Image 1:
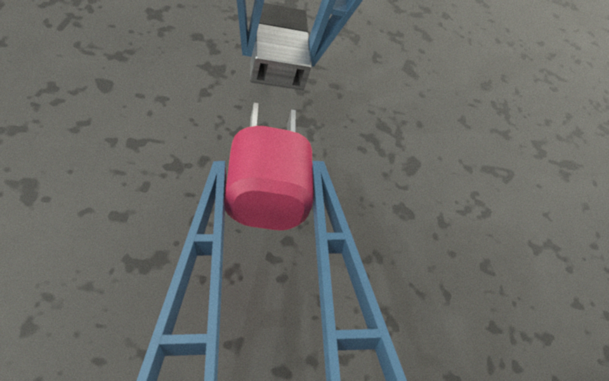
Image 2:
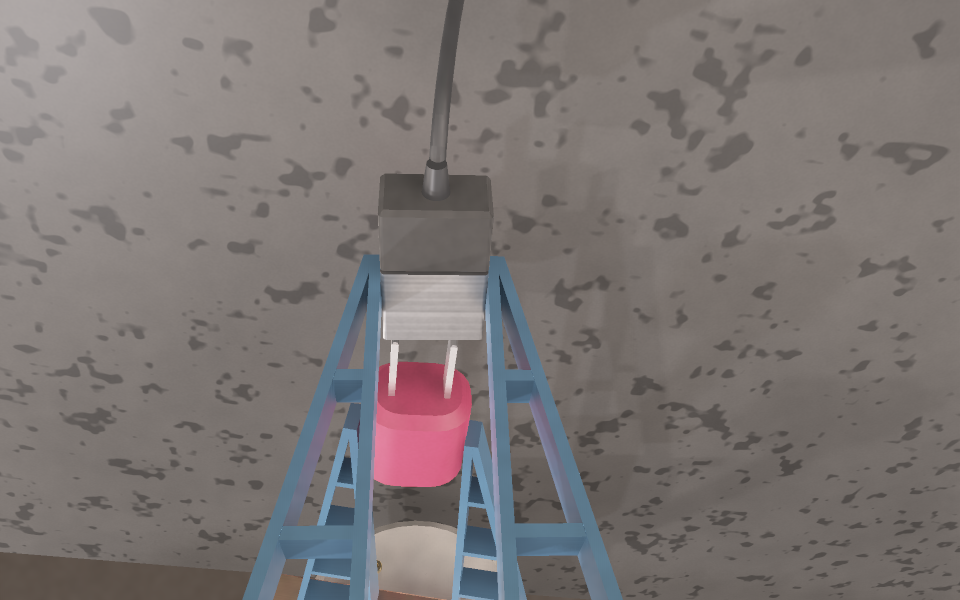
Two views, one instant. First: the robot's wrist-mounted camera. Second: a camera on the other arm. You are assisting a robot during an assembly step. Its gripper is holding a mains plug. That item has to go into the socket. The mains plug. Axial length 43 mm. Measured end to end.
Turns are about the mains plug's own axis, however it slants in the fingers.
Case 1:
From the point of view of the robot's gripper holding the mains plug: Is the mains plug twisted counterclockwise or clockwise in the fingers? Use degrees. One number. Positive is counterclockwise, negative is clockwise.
-10.3
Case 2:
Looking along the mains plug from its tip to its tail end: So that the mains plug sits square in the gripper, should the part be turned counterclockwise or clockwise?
Clockwise
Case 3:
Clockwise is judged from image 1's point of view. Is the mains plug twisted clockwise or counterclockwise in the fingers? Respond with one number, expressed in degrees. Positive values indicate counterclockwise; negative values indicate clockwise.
-10.3
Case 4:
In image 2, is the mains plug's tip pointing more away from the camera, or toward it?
Toward
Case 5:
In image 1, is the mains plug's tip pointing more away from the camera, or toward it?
Away
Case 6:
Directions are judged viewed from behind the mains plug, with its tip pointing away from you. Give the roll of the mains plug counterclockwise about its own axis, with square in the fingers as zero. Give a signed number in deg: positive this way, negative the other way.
-10.3
